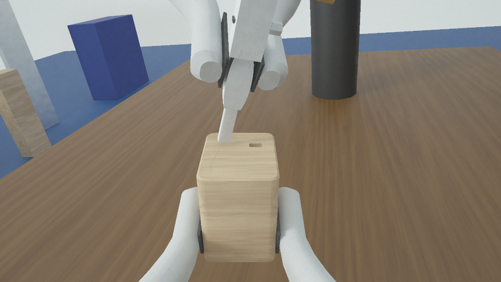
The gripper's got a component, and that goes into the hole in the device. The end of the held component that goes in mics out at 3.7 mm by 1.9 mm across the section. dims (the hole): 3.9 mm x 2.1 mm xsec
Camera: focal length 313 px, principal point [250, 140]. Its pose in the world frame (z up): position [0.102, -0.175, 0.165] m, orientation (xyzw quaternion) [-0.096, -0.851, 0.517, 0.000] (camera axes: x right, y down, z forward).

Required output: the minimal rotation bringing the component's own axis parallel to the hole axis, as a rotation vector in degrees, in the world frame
[11, 12, 1]

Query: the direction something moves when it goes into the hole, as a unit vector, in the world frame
[0.10, -0.03, -1.00]

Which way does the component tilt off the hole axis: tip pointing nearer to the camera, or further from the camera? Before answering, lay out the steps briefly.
If it were straight, the component would be seen about 62° from end-on
It's seen about 53° from end-on
Its tail end leans 62 - 53 = 9° nearer to the camera, so its tip points further from the camera
=> further

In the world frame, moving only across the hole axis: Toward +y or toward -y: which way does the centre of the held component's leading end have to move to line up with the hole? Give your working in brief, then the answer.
Move to the right ≈ 9.6 mm, along [-0.99, 0.13, -0.10]
Move further from the camera ≈ -1.1 mm, along [-0.13, -0.99, 0.02]
y: 9.6 × 0.13 + -1.1 × -0.99 = 2.3 mm
=> +y

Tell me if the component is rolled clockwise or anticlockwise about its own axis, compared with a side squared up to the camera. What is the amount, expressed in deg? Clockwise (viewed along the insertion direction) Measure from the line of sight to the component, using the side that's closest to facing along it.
Can't tell exactly from this view: somewhere between 15 deg clockwise and 23 deg anticlockwise. A closer look or another angle would help.

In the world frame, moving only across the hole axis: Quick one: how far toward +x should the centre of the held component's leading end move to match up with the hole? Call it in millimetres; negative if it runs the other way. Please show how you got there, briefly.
Move to the right ≈ 9.6 mm, along [-0.99, 0.13, -0.10]
Move further from the camera ≈ -1.1 mm, along [-0.13, -0.99, 0.02]
x: 9.6 × -0.99 + -1.1 × -0.13 = -9.4 mm
=> -9.4

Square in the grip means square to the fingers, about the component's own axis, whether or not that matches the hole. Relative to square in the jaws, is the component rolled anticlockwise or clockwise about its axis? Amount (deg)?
Hard to tell from this view: probably between 14 deg clockwise and 23 deg anticlockwise. A closer look or another angle would help.

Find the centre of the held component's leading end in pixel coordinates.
[223, 140]

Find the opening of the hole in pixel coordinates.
[255, 144]

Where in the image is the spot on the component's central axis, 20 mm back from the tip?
[237, 81]

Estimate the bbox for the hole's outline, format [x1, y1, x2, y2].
[249, 143, 262, 146]

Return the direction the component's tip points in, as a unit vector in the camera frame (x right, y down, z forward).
[-0.23, 0.77, 0.59]

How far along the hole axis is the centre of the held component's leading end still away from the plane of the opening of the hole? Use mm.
1.1 mm

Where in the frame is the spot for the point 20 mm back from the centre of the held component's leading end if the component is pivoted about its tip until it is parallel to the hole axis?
[220, 75]

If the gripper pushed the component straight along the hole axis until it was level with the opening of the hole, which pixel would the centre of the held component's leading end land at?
[223, 143]

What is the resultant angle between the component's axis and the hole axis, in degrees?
16
